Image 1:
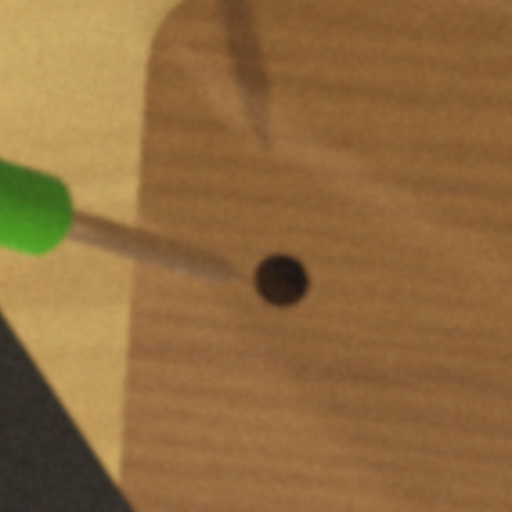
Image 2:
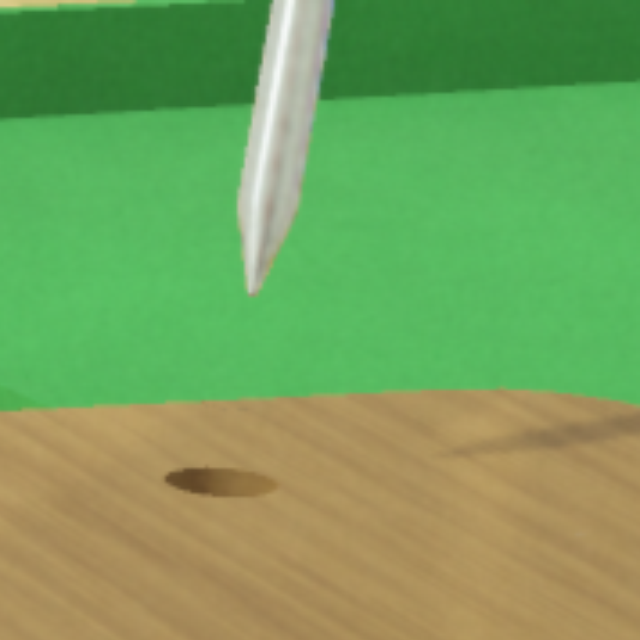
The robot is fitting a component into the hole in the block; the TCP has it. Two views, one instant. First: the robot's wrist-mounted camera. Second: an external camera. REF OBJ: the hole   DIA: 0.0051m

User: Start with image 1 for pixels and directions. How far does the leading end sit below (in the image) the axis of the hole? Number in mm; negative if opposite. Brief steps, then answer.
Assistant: Leading end at (242, 277), hole at (281, 280)
Gap along the axis ≈ 7.9 mm
Pushed straight in, it lands at (260, 258)
Its miss has a component of 20.0 px up in the image
Scale that way ≈ 10.62 px/mm
Offset = 20.0 / 10.62 = 1.9 mm
Final answer: -1.9
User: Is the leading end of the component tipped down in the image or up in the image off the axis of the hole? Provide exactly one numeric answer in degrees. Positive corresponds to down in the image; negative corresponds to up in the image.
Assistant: 19
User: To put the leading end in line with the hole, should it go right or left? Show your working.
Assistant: Leading end at (242, 277), hole at (281, 280)
Gap along the axis ≈ 7.9 mm
Pushed straight in, it lands at (260, 258)
Its miss has a component of 21.9 px left
Scale that way ≈ 11.04 px/mm
Offset = 21.9 / 11.04 = 2.0 mm
Final answer: right
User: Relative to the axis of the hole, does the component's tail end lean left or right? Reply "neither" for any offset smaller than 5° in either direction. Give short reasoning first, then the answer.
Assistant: Leading end at (242, 277)
30 mm back along its center line: (30, 211)
If it were straight, that would be at (164, 358)
The difference has a component of 153.1 px left
At about 12.45 px/mm, that's 153.1 / 12.45 = 12.3 mm
Its tail end leans asin(12.3 / 30) = 24° that way, so its leading end points right
Final answer: left
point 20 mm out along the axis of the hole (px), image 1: (236, 331)
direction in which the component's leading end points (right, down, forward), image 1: [0.72, 0.20, 0.66]
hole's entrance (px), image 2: (221, 482)
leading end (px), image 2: (252, 295)
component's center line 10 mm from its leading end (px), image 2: (288, 85)
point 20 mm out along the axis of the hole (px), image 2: (256, 33)
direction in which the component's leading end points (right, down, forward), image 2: [-0.18, 0.96, -0.19]
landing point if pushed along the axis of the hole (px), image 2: (238, 468)
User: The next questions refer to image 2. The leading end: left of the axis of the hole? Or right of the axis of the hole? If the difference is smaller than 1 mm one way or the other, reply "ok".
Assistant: ok
